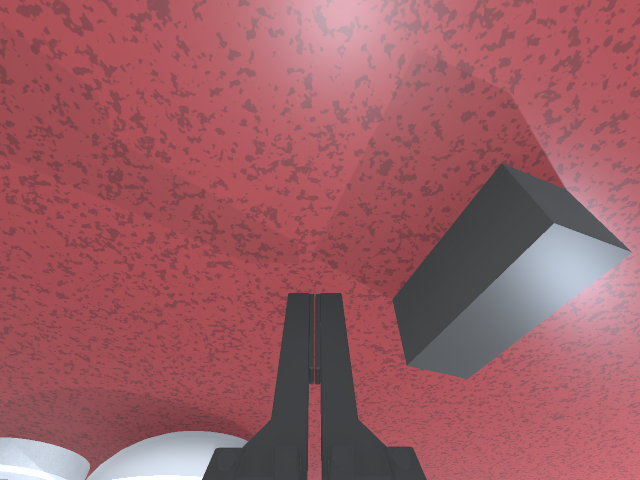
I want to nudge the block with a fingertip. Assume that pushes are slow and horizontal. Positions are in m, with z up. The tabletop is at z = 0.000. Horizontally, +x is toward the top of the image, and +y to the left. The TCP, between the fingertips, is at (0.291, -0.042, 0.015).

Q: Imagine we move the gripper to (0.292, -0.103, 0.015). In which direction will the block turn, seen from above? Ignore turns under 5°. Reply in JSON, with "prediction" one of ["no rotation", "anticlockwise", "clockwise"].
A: {"prediction": "anticlockwise"}
